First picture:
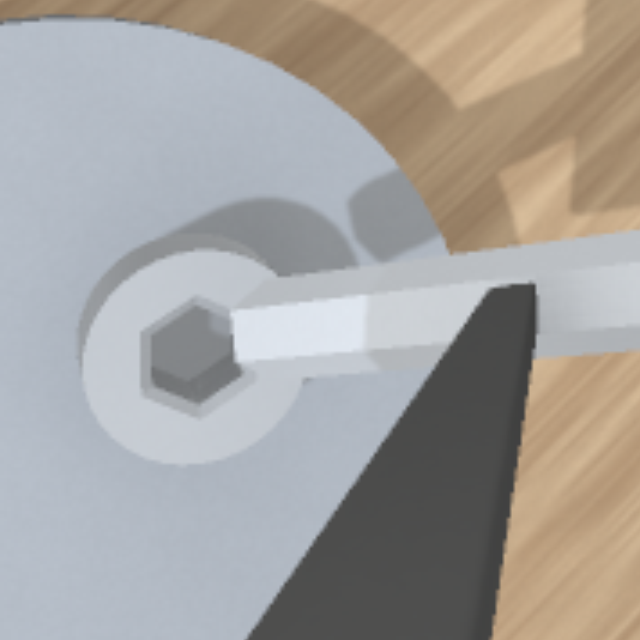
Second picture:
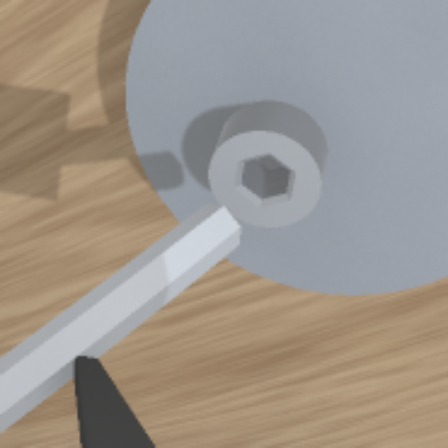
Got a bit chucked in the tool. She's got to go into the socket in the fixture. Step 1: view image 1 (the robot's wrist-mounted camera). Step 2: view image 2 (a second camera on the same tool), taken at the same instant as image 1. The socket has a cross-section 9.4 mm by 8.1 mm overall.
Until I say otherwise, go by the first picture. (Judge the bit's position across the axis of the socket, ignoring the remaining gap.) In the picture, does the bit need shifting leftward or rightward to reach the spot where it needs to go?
It needs shifting leftward.
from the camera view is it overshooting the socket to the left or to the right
to the right
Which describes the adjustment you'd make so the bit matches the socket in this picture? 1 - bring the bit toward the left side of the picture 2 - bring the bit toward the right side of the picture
1
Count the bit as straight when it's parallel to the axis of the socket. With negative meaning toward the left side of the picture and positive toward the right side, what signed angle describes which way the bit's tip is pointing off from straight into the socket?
-30°
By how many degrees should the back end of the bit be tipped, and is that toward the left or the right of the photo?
30°, toward the left.
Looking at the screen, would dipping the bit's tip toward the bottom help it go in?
No
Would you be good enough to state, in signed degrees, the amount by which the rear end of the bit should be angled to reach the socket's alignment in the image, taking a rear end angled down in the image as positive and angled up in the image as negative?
+11°
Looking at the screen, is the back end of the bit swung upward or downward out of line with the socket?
upward
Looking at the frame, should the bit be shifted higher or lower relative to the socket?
Lower
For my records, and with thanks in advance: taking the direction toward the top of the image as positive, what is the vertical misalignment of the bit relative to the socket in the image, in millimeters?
+4 mm
